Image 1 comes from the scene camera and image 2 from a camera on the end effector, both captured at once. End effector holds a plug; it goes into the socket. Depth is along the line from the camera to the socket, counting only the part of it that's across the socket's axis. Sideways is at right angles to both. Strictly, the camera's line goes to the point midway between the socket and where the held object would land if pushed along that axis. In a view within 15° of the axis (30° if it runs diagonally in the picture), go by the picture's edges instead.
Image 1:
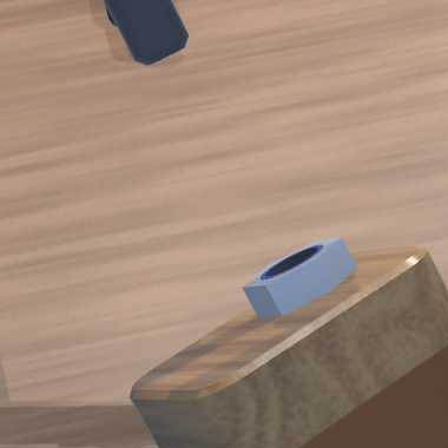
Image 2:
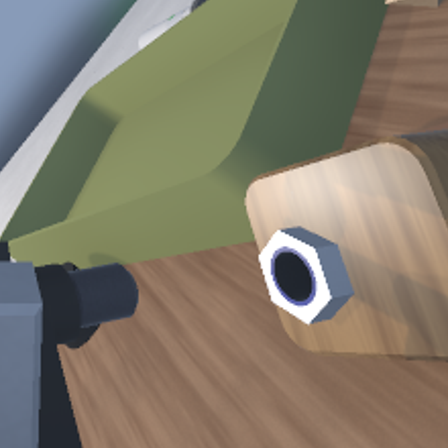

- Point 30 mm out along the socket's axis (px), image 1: (211, 112)
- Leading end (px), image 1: (166, 56)

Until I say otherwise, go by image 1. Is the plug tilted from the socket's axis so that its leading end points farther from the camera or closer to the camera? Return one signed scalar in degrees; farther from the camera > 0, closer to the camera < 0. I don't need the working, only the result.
-1.7
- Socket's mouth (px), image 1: (291, 262)
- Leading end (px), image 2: (128, 288)
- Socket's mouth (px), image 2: (292, 276)
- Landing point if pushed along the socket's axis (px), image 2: (300, 256)
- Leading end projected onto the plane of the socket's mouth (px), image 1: (282, 272)

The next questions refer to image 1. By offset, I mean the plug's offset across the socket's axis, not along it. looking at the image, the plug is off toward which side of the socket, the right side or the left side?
the left side

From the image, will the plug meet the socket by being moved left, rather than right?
No

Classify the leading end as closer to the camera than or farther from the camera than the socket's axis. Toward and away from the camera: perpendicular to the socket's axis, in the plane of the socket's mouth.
Closer

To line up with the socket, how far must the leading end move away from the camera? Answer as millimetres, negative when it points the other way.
5.2
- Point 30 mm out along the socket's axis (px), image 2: (176, 299)
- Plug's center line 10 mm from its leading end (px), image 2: (82, 297)
